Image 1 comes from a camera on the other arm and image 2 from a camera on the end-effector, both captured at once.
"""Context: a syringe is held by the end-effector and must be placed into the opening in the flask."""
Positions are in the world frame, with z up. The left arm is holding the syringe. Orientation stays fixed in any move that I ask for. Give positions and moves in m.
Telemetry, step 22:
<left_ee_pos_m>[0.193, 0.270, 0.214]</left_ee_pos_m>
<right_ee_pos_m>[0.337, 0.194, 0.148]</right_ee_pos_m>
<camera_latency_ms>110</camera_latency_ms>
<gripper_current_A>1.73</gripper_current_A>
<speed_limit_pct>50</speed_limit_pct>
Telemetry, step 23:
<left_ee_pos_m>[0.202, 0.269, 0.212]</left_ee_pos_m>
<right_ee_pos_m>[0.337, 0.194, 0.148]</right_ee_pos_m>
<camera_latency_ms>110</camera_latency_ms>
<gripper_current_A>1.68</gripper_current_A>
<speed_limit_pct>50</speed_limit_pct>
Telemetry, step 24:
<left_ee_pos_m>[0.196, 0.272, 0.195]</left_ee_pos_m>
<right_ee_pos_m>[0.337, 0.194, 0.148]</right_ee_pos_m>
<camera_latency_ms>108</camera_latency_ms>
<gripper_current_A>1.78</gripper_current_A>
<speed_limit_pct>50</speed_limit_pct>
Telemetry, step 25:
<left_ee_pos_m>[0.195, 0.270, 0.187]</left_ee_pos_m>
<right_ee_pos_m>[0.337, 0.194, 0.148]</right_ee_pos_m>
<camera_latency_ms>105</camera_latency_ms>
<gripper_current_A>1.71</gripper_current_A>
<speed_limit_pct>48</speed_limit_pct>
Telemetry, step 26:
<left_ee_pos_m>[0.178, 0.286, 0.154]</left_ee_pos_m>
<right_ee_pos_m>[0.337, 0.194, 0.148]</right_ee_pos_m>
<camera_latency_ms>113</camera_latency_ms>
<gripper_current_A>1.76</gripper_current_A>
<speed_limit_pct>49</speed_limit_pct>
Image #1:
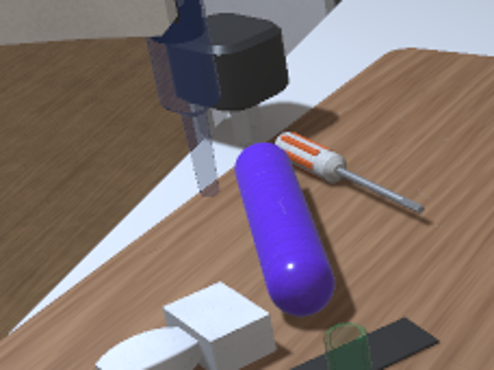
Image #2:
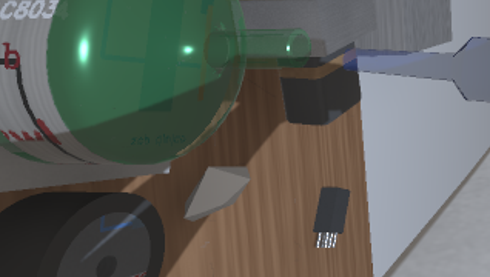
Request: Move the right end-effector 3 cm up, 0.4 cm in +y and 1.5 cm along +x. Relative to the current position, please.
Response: [0.015, 0.004, 0.030]
